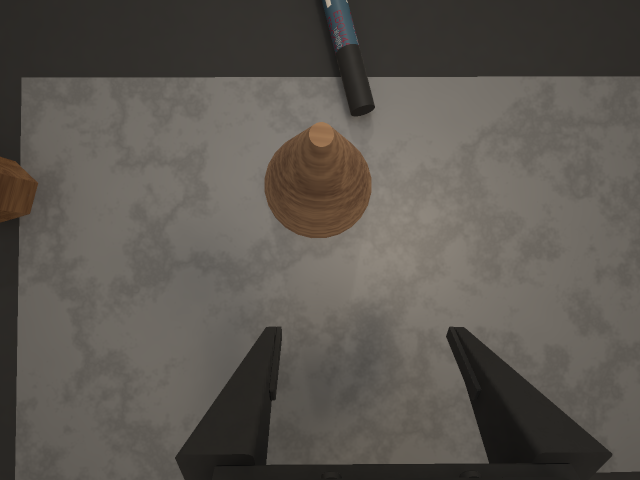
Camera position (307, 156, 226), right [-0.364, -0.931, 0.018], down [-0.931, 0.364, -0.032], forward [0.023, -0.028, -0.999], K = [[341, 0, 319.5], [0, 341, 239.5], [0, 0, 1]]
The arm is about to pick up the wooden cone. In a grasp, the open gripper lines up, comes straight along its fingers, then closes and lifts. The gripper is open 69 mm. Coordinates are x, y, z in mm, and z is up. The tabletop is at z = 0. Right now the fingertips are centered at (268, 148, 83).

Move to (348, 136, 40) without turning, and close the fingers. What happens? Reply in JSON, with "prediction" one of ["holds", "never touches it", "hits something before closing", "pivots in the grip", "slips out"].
{"prediction": "holds"}
